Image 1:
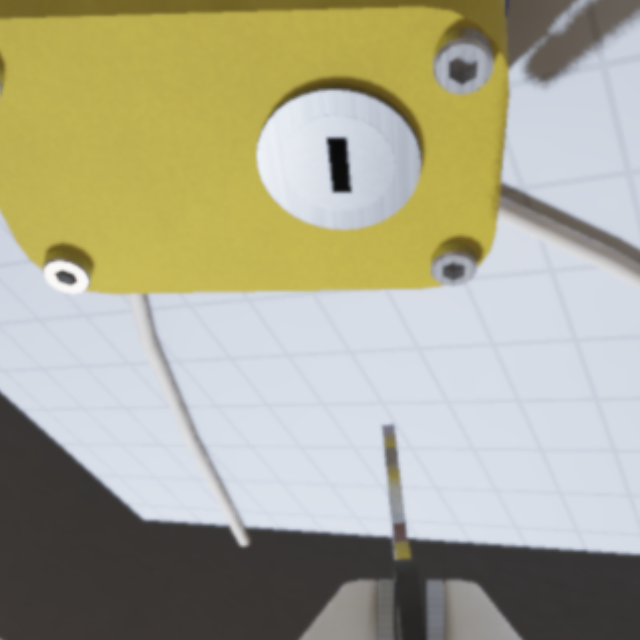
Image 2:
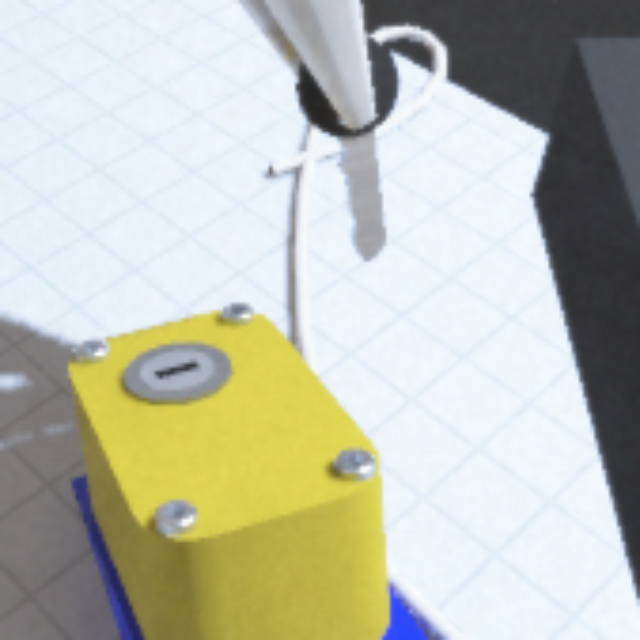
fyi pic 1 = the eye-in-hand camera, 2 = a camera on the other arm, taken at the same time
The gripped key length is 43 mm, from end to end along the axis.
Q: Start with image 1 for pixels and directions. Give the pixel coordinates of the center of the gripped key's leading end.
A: (388, 428)
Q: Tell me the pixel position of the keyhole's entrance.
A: (339, 165)
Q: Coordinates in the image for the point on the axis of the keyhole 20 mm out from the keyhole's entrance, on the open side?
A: (333, 295)
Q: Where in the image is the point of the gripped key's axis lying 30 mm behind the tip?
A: (407, 601)
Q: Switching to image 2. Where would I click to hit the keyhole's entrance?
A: (177, 370)
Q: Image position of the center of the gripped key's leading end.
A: (367, 258)
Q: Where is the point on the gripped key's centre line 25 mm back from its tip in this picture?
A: (353, 131)
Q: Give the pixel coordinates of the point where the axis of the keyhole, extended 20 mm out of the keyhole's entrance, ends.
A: (164, 271)
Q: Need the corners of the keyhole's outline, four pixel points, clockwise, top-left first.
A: (154, 372), (196, 361), (200, 367), (158, 379)
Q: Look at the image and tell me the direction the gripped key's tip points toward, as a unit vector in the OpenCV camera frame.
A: [0.15, 0.95, 0.28]
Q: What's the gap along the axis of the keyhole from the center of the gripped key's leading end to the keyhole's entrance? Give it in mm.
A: 10 mm
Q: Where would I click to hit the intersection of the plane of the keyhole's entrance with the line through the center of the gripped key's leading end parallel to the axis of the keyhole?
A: (370, 305)
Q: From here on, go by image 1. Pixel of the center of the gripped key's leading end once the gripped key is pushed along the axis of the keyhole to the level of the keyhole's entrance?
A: (388, 376)
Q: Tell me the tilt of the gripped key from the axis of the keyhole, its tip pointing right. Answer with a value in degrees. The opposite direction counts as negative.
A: -6
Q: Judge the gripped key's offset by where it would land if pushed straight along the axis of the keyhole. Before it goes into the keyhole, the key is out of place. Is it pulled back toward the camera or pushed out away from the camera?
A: Pushed out
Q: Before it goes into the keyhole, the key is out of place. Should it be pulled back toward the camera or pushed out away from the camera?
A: Pulled back
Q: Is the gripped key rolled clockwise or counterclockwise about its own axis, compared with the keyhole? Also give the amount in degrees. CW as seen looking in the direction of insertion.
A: clockwise, 1°
